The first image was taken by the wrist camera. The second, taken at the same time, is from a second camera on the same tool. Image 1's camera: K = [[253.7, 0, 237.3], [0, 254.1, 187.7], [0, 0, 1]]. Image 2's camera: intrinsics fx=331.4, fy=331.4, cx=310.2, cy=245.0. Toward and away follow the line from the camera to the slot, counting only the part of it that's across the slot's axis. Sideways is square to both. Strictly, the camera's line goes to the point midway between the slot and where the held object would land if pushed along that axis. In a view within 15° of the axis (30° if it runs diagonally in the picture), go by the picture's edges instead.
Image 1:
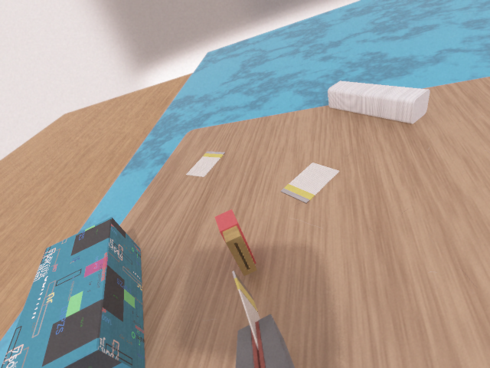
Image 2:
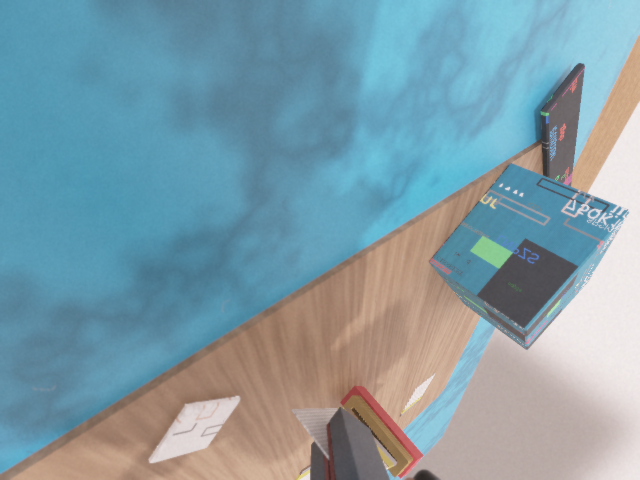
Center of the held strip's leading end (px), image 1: [242, 283]
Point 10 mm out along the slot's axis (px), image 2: [364, 435]

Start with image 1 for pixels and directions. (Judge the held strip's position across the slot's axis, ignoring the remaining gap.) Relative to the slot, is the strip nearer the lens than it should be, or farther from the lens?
Nearer

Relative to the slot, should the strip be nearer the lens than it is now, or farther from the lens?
Farther
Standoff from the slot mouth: 17.0 mm
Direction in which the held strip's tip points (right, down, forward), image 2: [0.49, 0.37, 0.79]
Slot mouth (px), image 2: [372, 433]
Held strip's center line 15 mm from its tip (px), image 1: [252, 311]

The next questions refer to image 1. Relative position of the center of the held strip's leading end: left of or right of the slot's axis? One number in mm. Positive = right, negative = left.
-4.9
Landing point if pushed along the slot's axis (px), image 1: [233, 258]
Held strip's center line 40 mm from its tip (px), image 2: [321, 444]
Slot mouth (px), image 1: [242, 257]

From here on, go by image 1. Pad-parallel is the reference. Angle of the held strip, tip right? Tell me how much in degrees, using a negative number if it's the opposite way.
0

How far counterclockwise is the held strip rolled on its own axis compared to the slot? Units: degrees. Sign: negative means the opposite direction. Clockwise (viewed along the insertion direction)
4

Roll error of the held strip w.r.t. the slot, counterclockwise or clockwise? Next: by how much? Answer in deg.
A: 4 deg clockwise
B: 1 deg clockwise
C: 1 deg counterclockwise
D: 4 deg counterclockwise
D
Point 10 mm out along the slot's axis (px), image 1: [248, 271]
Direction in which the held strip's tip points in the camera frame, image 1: [-0.28, -0.55, 0.79]
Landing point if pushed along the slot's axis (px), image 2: [383, 431]

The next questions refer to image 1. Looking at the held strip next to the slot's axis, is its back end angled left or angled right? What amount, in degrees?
0 deg
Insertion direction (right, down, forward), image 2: [0.48, 0.37, 0.79]
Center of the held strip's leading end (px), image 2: [370, 434]
